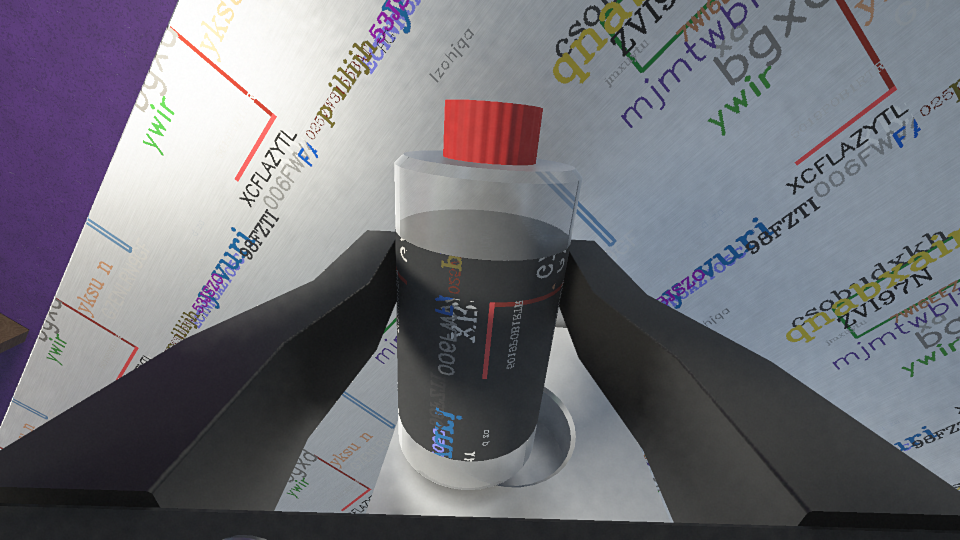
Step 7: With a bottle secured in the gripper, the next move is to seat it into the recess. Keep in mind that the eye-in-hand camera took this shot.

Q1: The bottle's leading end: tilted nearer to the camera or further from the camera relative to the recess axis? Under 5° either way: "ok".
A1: ok

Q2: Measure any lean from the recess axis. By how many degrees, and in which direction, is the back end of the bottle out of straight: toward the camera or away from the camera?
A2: 2°, away from the camera

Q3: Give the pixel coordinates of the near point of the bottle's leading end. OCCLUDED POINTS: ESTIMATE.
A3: (458, 487)

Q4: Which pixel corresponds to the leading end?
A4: (466, 430)

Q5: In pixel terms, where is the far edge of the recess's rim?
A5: (506, 376)

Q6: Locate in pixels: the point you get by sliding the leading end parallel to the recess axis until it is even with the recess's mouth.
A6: (466, 432)

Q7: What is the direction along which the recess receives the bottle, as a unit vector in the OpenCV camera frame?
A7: [-0.05, 0.91, 0.42]

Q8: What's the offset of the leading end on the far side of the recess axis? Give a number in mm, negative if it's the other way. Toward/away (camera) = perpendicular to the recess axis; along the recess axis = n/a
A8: -7

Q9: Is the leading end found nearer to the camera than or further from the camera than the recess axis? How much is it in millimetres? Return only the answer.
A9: 7 mm nearer

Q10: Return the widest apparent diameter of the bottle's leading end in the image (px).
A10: 122

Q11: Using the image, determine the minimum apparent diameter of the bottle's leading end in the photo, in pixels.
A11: 99

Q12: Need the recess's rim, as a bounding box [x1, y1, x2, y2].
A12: [441, 375, 571, 482]

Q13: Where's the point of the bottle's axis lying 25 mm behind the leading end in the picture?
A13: (471, 370)

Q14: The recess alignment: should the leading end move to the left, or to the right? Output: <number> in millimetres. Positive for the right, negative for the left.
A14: +13

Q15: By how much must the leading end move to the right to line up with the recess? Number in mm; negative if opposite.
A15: +13

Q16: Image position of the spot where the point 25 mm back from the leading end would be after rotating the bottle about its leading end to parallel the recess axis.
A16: (469, 371)

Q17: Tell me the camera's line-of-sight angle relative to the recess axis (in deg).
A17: 43

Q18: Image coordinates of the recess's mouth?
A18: (505, 420)

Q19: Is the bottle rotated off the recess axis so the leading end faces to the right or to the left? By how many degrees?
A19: 1° left

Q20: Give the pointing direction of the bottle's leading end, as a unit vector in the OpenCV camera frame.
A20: [-0.08, 0.92, 0.38]
